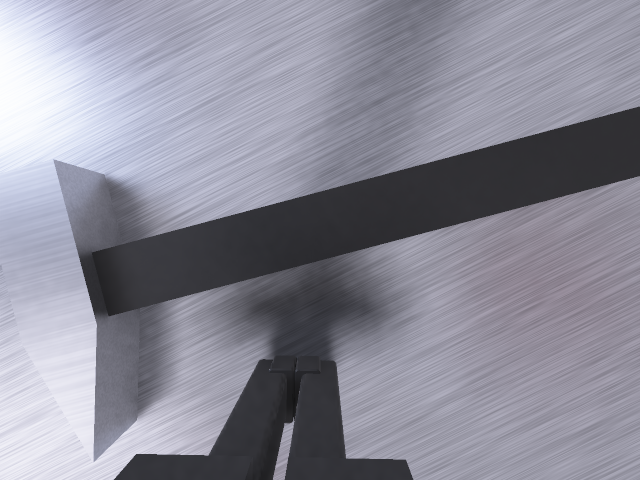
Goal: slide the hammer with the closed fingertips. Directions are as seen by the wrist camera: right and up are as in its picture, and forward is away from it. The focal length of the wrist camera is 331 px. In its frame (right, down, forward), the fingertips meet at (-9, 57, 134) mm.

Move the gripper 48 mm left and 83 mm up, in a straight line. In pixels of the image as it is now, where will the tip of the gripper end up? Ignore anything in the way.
(177, 174)

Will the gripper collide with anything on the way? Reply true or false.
true

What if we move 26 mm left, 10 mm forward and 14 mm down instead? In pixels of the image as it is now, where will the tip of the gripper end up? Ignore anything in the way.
(238, 401)
